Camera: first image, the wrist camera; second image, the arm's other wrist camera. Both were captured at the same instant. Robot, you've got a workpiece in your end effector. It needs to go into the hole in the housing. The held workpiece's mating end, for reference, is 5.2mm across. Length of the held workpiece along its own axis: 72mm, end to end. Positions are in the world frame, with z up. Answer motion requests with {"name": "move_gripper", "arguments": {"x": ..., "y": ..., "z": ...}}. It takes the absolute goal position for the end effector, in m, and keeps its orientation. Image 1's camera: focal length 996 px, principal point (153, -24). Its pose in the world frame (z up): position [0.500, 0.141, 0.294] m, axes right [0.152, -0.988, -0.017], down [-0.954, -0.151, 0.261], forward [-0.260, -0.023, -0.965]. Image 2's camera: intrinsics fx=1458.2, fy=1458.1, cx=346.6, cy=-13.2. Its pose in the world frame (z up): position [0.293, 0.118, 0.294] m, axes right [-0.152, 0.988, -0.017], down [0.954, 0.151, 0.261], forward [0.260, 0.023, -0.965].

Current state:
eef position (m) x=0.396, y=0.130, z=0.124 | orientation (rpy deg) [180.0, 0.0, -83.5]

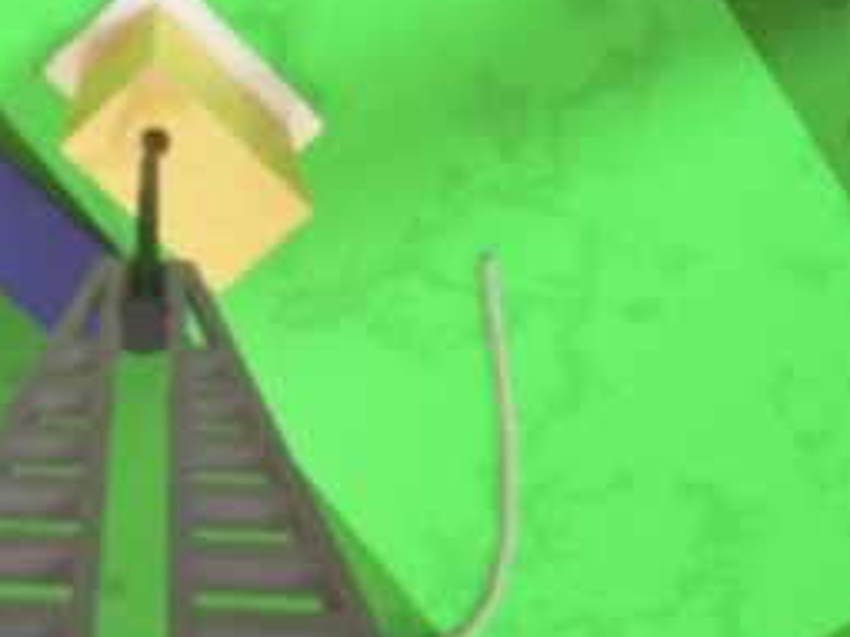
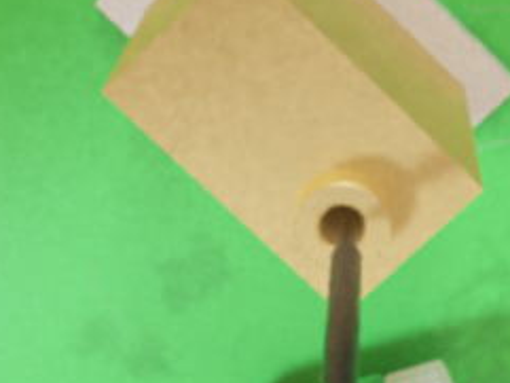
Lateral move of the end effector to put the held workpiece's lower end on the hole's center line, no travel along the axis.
{"name": "move_gripper", "arguments": {"x": 0.396, "y": 0.129, "z": 0.124}}
